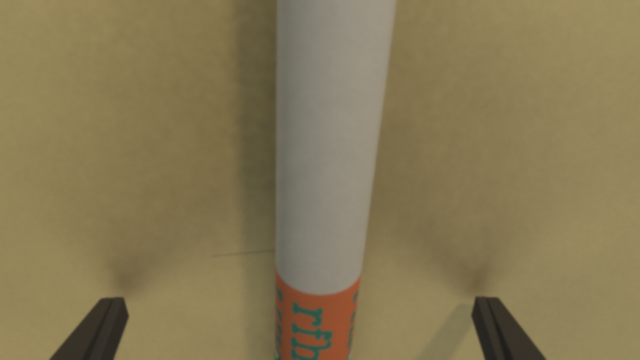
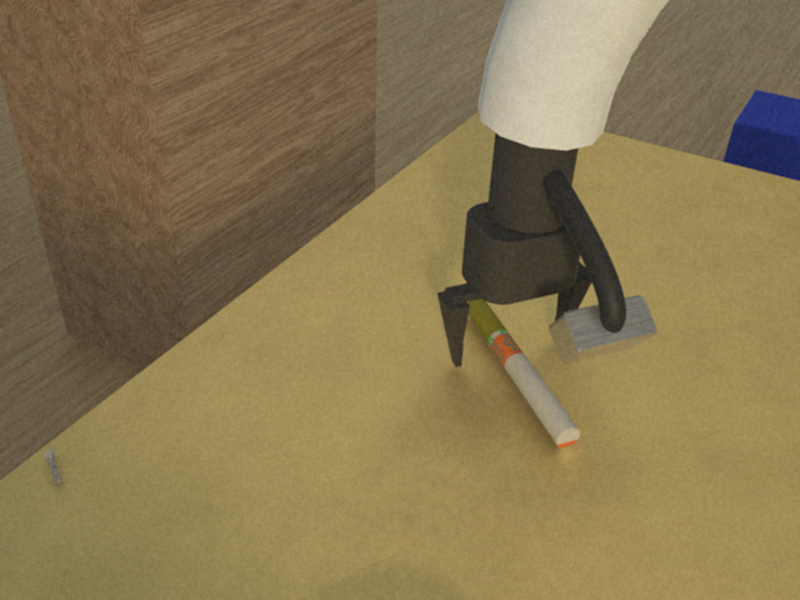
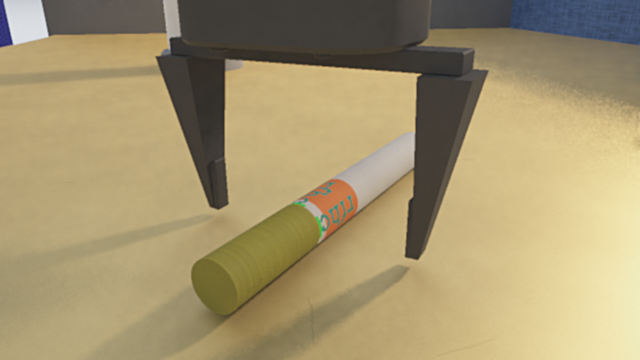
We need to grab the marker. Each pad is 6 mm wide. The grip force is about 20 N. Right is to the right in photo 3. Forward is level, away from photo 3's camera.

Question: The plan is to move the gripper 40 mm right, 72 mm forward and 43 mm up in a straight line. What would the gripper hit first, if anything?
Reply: Nothing
